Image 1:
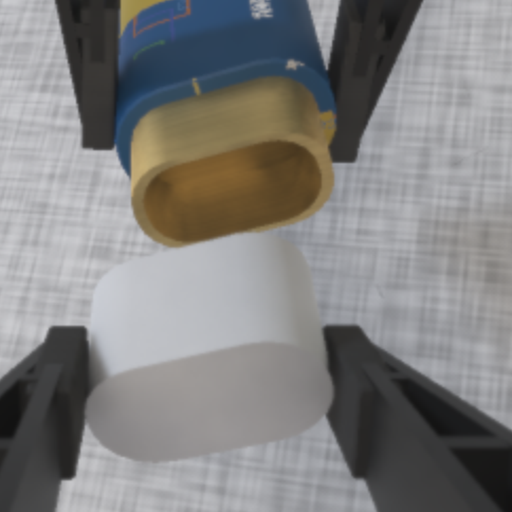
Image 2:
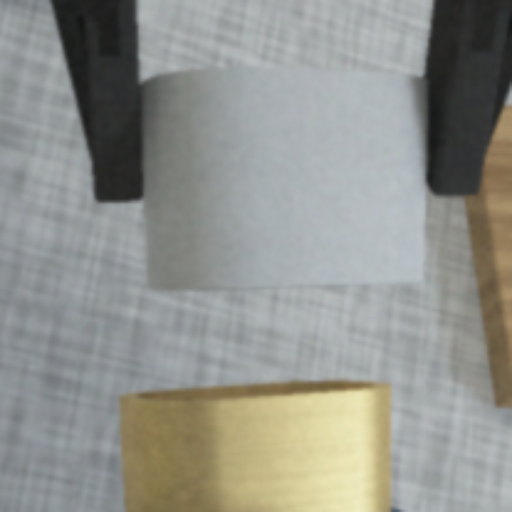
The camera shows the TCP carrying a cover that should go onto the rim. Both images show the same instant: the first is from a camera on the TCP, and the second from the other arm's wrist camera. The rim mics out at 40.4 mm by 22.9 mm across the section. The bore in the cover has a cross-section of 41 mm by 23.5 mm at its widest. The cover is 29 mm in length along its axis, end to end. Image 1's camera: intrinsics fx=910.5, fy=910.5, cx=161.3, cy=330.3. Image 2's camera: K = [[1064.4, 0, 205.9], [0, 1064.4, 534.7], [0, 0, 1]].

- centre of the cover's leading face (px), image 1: (201, 295)
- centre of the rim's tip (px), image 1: (231, 193)
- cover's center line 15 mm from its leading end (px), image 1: (204, 349)
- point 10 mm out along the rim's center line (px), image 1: (235, 226)
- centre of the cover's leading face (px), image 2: (285, 285)
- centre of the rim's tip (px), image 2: (256, 390)
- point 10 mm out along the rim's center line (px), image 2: (254, 320)
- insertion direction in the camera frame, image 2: [0.04, 0.98, 0.21]
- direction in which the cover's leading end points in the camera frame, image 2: [0.02, 0.97, 0.25]
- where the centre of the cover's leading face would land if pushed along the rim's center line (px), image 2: (287, 381)
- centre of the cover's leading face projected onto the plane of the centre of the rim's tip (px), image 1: (198, 245)

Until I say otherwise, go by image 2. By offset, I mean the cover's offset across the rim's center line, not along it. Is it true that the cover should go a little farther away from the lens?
No

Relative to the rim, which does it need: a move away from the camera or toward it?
toward

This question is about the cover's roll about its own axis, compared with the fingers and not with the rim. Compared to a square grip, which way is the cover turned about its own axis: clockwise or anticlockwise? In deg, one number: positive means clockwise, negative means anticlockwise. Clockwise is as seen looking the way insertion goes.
-17

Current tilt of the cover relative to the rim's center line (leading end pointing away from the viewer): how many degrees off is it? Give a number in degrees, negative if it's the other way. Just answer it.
2

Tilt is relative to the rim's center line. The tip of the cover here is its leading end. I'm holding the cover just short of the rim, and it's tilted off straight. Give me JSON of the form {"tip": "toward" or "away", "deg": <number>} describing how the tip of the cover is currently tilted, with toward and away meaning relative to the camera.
{"tip": "away", "deg": 2}

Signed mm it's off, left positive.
-4.8 mm
